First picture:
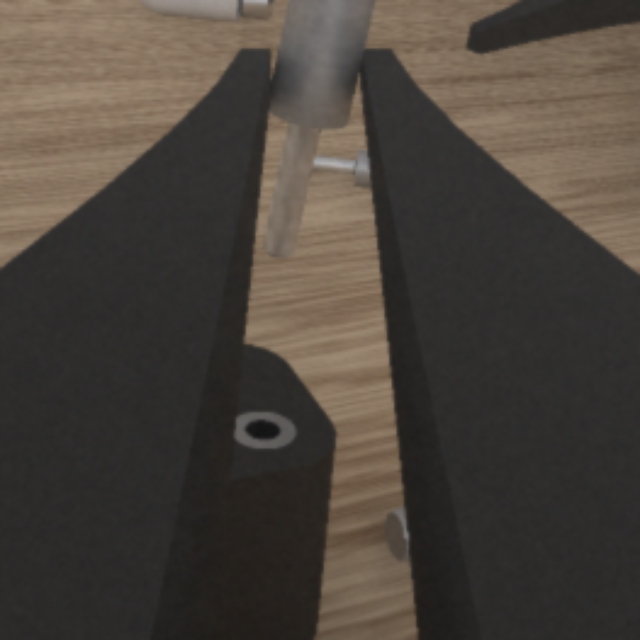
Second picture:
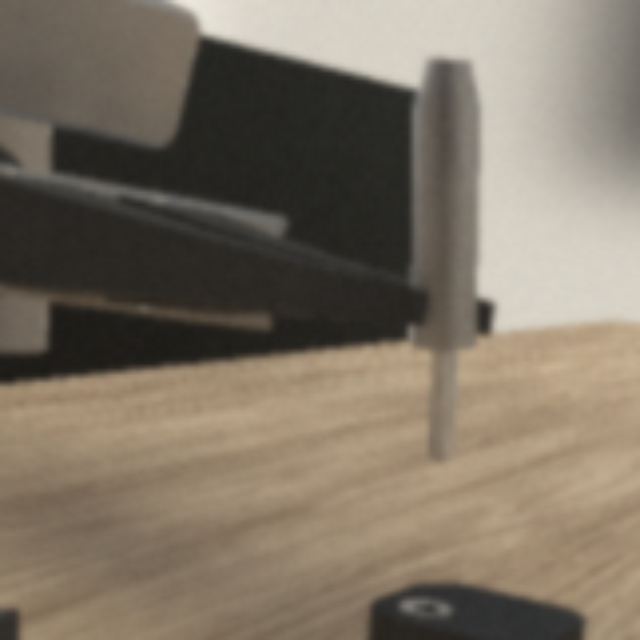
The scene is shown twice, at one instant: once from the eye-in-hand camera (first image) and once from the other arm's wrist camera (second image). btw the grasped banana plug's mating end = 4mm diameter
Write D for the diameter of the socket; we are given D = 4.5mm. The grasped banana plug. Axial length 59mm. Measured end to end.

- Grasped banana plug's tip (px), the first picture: [277, 253]
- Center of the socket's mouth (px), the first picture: [262, 430]
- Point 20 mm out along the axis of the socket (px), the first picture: [274, 284]
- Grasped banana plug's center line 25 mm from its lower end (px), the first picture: [319, 58]
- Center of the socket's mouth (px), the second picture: [426, 607]
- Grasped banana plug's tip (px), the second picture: [442, 459]
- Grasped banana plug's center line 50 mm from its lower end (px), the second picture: [447, 126]
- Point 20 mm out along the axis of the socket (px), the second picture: [439, 485]
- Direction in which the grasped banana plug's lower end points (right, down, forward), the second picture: [-0.01, 0.95, 0.32]
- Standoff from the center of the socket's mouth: 24.1 mm
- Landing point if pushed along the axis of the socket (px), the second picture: [426, 608]
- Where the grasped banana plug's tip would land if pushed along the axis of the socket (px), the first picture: [262, 430]
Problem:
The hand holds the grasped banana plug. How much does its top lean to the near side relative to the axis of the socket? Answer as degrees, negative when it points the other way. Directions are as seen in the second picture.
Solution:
5
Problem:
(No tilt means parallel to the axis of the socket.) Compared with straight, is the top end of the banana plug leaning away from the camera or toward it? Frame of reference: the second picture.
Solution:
Toward
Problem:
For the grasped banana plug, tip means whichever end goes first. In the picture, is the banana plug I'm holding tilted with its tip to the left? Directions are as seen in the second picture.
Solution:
No
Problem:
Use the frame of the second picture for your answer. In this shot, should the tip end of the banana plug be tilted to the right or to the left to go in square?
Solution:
It should be tilted to the left.
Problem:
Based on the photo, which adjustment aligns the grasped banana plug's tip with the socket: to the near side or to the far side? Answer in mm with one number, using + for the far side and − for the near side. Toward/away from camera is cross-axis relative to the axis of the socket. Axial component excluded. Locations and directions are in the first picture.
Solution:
0.0
